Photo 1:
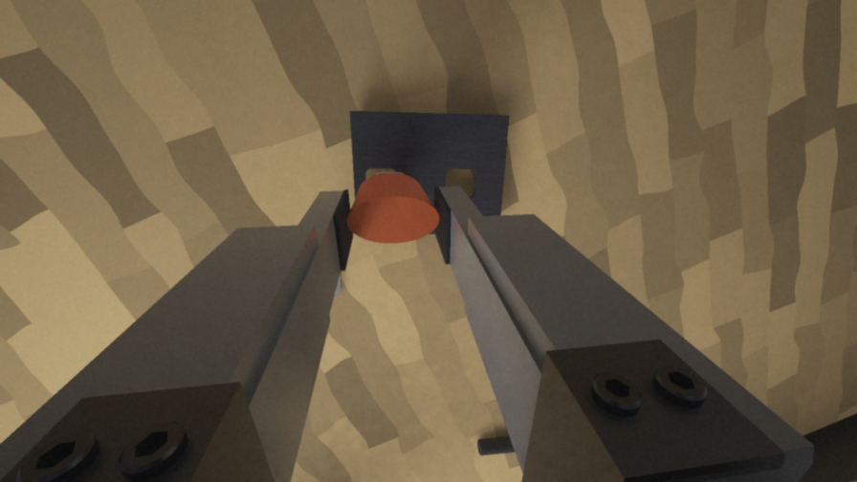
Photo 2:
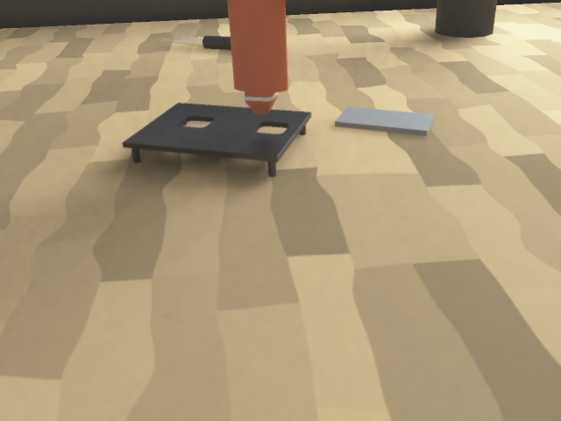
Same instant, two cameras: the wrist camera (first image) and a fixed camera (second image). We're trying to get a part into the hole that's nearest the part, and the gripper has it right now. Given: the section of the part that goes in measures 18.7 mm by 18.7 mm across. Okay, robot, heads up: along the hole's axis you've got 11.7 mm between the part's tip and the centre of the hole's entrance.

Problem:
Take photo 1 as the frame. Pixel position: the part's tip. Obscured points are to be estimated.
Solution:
x=390, y=185

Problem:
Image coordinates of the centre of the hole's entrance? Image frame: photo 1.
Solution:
x=381, y=184

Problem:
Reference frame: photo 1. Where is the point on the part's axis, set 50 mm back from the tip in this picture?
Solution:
x=391, y=200

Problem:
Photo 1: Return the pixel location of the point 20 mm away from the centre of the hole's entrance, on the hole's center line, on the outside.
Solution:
x=381, y=189

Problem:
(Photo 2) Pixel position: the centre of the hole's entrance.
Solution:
x=271, y=127

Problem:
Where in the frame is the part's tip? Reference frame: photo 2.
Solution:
x=262, y=111

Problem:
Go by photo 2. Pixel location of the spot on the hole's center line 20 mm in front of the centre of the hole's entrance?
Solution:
x=270, y=99

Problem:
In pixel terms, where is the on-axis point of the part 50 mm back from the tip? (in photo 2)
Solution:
x=258, y=35

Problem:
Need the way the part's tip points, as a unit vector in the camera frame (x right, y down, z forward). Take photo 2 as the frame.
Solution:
[0.04, 0.88, 0.47]

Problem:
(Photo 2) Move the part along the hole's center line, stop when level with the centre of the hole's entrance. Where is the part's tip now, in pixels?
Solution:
x=262, y=127

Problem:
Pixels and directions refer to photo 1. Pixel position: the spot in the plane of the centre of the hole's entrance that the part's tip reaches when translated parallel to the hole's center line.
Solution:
x=389, y=182

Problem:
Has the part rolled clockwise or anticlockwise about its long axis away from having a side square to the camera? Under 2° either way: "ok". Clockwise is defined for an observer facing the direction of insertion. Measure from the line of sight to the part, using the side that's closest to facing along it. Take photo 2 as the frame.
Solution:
Clockwise

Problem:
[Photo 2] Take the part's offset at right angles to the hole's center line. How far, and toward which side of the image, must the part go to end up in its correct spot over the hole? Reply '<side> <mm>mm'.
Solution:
right 5.8mm

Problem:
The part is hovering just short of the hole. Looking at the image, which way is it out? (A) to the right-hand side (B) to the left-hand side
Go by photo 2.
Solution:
B

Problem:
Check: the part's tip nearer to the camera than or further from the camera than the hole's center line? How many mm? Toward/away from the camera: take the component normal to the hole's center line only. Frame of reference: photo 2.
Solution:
Further, 0.7 mm

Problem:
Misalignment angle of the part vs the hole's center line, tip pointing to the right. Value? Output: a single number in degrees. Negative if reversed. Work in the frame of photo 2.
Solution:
0

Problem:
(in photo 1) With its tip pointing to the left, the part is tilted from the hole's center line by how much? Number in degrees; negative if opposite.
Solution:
1

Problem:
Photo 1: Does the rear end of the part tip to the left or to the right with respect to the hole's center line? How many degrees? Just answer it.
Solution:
Right, 1°
